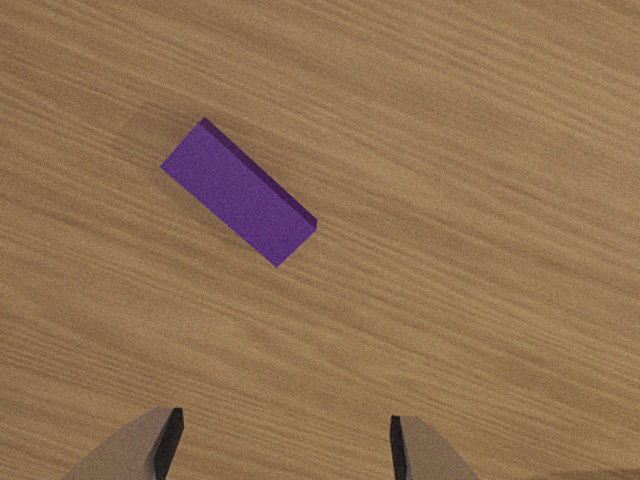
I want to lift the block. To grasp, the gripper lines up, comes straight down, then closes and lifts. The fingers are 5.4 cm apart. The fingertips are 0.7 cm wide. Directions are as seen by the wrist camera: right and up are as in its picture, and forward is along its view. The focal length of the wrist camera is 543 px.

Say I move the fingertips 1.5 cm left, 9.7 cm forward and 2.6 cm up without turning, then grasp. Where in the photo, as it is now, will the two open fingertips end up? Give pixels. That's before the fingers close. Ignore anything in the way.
(205, 285) and (327, 289)

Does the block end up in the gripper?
No.

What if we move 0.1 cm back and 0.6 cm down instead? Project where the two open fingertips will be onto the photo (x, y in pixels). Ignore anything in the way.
(183, 443) and (390, 450)

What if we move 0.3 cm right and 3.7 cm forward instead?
(220, 380) and (383, 386)

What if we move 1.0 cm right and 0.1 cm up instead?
(221, 412) and (427, 419)

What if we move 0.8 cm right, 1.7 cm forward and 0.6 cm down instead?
(226, 419) and (410, 425)

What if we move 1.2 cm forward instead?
(194, 403) and (384, 410)

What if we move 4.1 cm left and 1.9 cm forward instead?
(62, 396) and (243, 403)

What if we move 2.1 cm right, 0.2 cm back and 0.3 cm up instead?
(264, 407) and (473, 415)

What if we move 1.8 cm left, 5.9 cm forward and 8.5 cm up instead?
(176, 135) and (321, 139)
